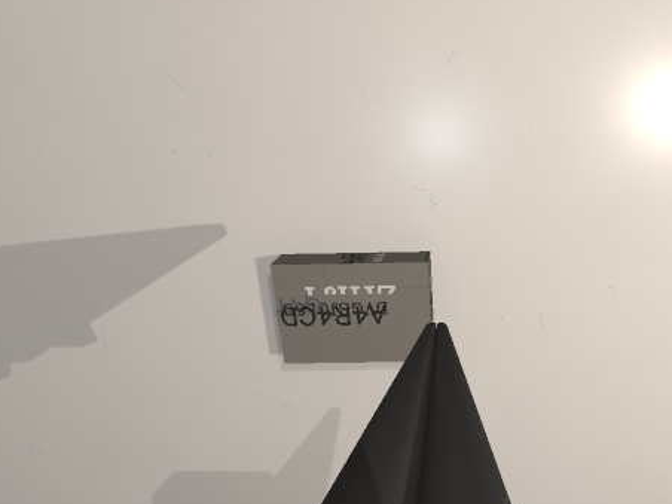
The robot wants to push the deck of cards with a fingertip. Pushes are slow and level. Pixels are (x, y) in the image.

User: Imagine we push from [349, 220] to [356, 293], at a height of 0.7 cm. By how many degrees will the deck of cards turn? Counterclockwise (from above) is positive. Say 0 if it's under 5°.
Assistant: 0
